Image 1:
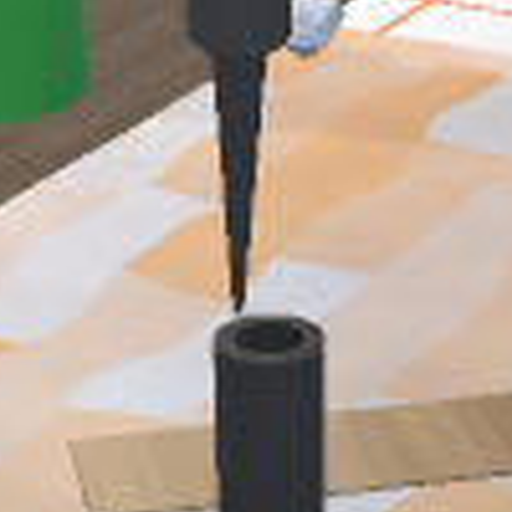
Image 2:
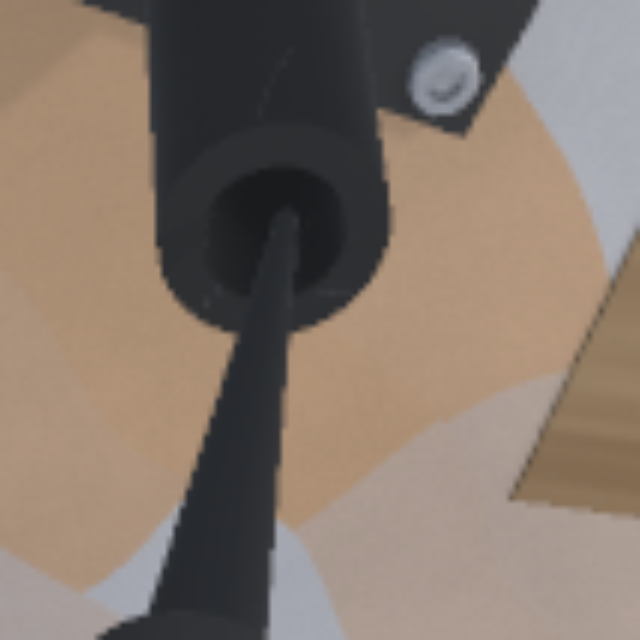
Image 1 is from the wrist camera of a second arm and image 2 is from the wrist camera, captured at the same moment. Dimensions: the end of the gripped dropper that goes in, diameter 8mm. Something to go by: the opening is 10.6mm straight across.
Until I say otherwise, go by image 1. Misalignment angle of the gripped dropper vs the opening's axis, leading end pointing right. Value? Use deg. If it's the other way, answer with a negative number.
-1
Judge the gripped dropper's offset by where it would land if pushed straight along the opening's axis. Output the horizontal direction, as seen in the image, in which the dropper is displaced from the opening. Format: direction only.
left
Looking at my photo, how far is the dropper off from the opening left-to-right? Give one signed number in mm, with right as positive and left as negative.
-5 mm
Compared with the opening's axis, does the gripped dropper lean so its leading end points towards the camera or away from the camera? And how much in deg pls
Away, 11 deg
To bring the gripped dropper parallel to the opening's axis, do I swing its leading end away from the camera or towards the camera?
Towards
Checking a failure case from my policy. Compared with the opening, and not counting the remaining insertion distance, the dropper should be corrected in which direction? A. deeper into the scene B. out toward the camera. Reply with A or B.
A
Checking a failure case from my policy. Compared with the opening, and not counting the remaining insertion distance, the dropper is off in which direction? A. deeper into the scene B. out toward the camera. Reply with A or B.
B
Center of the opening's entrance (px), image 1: (269, 338)
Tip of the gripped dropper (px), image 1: (238, 312)
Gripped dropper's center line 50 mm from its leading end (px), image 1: (239, 17)
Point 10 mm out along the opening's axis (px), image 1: (268, 277)
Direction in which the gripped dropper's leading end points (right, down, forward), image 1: [0.01, 0.79, 0.61]
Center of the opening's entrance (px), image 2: (273, 235)
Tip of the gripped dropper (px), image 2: (286, 219)
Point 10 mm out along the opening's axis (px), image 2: (282, 328)
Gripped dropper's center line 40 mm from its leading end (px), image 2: (208, 617)
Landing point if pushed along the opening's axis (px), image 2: (281, 171)
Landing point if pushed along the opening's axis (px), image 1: (238, 343)
